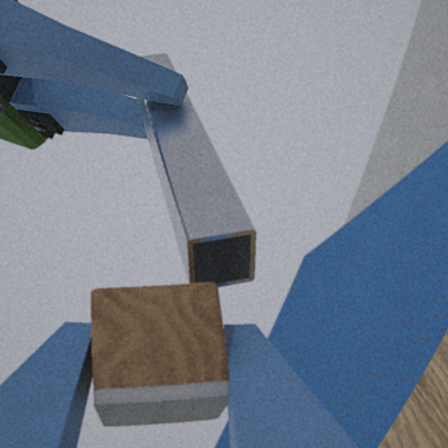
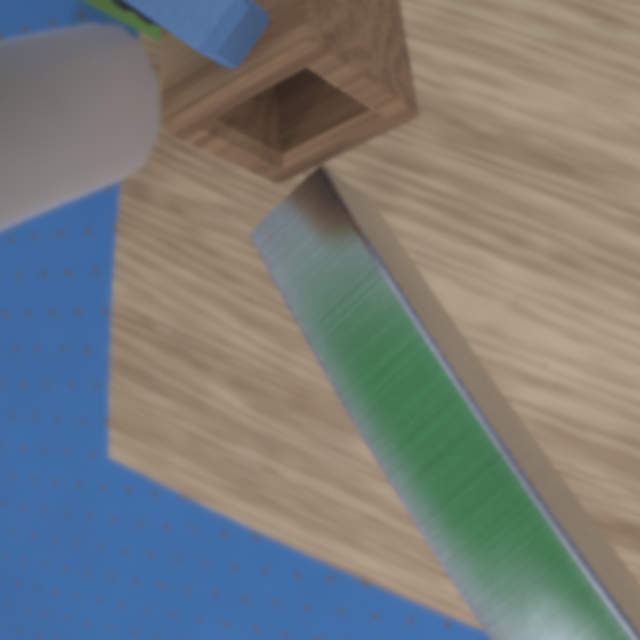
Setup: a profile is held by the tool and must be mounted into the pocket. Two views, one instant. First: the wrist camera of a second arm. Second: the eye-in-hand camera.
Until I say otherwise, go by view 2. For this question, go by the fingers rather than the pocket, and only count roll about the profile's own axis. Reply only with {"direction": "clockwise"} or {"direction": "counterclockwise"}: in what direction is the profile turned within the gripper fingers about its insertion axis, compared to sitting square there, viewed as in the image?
{"direction": "counterclockwise"}
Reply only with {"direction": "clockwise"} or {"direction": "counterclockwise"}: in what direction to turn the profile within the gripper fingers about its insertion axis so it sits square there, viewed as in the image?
{"direction": "clockwise"}
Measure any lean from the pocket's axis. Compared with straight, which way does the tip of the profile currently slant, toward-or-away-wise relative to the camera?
Away from the camera
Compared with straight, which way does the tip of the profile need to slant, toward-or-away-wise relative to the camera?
Toward the camera
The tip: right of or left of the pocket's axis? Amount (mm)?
right, 1.0 mm
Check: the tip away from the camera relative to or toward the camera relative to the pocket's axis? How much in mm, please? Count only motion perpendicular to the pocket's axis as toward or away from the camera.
away, 17.7 mm
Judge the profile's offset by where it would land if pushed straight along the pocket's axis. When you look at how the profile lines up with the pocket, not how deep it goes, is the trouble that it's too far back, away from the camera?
Yes
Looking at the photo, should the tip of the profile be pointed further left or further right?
It should be pointed further right.
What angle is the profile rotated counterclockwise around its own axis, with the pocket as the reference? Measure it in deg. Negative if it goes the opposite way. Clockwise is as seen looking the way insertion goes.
-3
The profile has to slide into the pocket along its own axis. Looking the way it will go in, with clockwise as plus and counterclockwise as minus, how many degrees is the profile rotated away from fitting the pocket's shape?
+3°
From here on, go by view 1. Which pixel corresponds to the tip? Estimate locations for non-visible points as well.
(222, 261)
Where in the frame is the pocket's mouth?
(153, 308)
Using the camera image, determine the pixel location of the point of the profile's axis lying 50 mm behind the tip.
(181, 153)
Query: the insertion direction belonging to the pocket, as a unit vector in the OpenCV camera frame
[0.10, 0.80, -0.59]
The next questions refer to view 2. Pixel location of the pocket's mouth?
(293, 121)
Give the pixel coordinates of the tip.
(313, 218)
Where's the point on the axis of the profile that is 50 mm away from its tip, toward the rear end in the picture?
(482, 488)
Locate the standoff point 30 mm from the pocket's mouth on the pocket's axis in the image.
(324, 333)
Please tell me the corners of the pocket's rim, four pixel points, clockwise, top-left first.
(212, 126), (305, 75), (373, 118), (284, 162)
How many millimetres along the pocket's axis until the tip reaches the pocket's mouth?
6.3 mm
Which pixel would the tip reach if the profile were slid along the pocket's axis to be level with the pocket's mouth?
(307, 180)
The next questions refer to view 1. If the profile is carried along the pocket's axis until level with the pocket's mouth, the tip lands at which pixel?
(226, 288)
